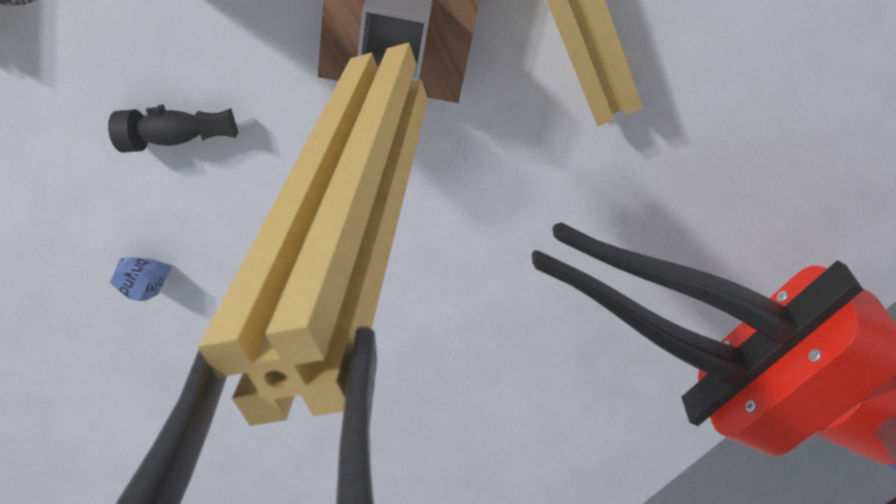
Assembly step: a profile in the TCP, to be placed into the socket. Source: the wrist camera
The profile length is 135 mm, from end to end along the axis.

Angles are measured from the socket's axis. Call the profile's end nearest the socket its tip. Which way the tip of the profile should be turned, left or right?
It should be turned to the left.

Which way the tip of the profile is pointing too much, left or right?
It points too much to the right.

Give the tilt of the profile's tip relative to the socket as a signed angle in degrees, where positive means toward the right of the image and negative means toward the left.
+3°

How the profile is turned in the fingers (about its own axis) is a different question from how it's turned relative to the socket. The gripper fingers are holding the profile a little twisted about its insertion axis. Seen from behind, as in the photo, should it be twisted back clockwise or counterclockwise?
Clockwise

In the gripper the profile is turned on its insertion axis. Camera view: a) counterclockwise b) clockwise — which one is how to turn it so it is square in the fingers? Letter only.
b

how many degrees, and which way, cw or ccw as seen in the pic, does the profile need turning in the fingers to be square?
17° cw

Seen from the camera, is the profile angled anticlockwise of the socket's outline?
Yes

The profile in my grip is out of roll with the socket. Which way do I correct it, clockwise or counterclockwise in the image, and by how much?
Clockwise, by 27°.

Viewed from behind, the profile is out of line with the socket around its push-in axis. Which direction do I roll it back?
Clockwise

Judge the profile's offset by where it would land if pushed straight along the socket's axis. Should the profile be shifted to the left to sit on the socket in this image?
Yes

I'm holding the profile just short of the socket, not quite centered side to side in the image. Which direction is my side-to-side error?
Rightward.

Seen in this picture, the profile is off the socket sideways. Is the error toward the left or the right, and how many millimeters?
Toward the right, 2.5 mm
